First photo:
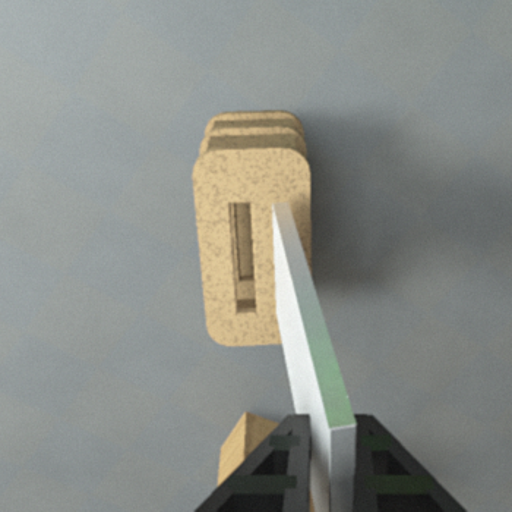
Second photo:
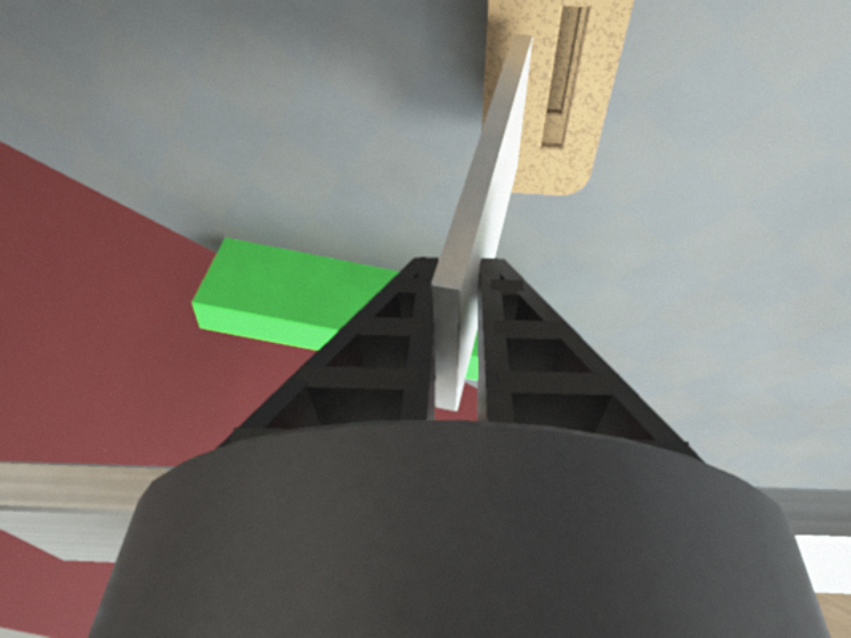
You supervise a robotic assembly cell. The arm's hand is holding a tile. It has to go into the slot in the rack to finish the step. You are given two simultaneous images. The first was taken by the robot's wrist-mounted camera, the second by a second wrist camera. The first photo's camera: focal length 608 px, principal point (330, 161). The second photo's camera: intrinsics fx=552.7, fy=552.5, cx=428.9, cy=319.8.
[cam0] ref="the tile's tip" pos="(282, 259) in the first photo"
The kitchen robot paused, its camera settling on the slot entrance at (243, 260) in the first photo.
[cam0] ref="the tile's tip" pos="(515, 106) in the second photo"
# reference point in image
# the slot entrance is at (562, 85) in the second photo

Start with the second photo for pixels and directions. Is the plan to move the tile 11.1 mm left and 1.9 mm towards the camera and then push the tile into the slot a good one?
No. That move goes the wrong way. Tilt the tile's tail end 6° right, pivoting on its tip. Move the tile 11.1 mm right and 1.9 mm towards the camera. Then push it straight in.
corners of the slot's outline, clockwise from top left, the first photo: (229, 203), (250, 202), (256, 313), (237, 314)
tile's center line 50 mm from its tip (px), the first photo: (313, 390)
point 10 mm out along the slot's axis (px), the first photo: (242, 280)
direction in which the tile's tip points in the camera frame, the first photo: [-0.20, -0.38, 0.91]
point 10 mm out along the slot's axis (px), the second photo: (562, 107)
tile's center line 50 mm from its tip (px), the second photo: (476, 245)
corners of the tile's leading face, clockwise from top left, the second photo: (513, 33), (532, 35), (516, 166), (501, 164)
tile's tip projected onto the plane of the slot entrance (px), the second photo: (516, 95)
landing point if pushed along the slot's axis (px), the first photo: (281, 249)
